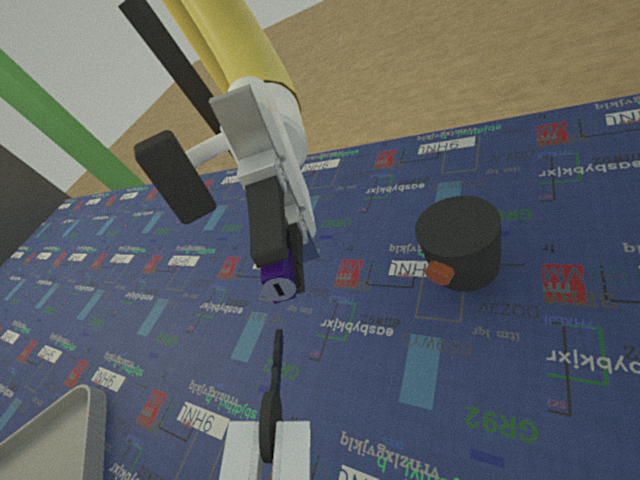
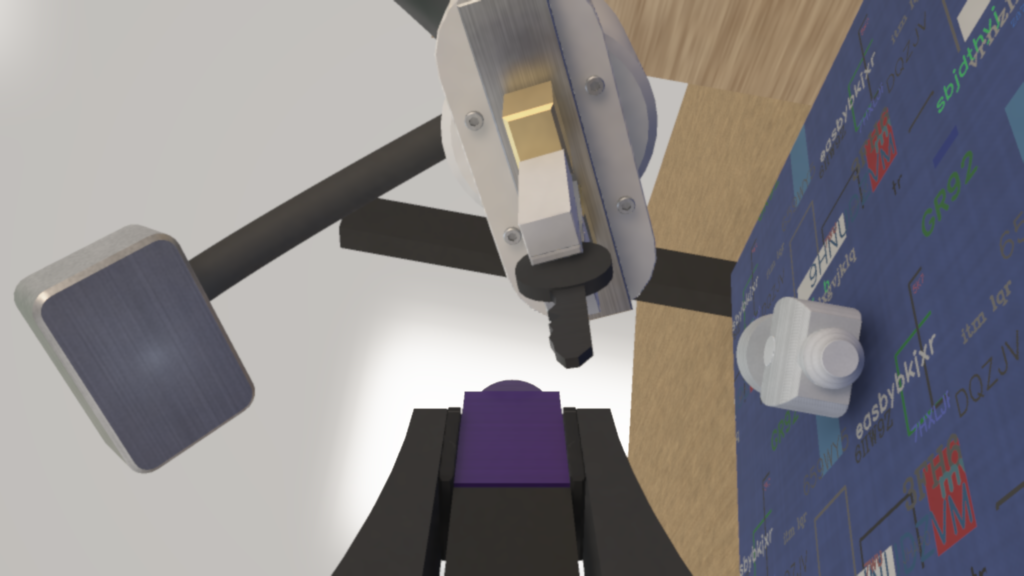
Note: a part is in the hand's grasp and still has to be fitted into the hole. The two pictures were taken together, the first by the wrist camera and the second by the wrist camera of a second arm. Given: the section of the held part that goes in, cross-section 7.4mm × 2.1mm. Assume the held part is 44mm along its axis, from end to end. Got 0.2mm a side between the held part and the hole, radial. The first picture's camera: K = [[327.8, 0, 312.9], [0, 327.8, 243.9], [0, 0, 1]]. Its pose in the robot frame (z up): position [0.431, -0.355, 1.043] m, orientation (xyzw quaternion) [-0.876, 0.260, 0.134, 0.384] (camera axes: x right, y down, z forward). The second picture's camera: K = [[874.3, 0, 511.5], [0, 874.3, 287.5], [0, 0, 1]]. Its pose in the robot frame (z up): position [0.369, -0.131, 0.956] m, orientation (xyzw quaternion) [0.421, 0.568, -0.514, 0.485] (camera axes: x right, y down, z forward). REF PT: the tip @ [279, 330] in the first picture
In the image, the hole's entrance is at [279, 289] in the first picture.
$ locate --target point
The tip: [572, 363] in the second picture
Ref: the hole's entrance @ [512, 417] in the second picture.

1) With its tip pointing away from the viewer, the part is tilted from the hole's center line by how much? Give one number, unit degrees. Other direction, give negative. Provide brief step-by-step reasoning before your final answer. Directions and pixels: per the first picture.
If it were straight, the part would be seen about 55° from end-on
It's seen about 58° from end-on
Its back end leans 58 - 55 = 3° away from the viewer, so its tip points toward the viewer
Answer: -3

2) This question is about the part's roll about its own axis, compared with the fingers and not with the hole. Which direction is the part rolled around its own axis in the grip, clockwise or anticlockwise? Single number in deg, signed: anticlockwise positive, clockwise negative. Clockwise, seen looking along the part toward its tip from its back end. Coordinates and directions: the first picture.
7

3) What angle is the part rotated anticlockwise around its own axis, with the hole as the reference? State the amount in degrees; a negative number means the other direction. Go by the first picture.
-10

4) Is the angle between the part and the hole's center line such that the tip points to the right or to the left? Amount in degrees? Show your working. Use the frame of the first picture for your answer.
Tip at [279, 330]
30 mm back along its center line: [272, 412]
If it were straight, that would be at [283, 409]
The difference has a component of 11.1 px to the left
At about 3.15 px/mm, that's 11.1 / 3.15 = 3.5 mm
Its back end leans asin(3.5 / 30) = 7° that way, so its tip points to the right
Answer: right, 7°

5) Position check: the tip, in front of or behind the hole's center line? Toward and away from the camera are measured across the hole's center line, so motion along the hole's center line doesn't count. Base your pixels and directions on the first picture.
behind

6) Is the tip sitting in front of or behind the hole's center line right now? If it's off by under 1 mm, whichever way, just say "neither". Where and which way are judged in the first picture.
behind
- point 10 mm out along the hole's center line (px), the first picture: [280, 310]
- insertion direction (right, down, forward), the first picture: [-0.12, -0.65, 0.75]
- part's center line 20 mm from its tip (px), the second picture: [566, 304]
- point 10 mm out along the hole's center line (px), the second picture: [512, 388]
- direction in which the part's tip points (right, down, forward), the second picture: [-0.01, 0.47, -0.88]
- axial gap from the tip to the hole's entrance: 11.3 mm
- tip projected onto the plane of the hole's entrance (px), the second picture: [576, 394]
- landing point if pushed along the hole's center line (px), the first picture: [278, 307]

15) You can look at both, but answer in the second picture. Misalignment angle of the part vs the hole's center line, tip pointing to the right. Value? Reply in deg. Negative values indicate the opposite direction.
-1
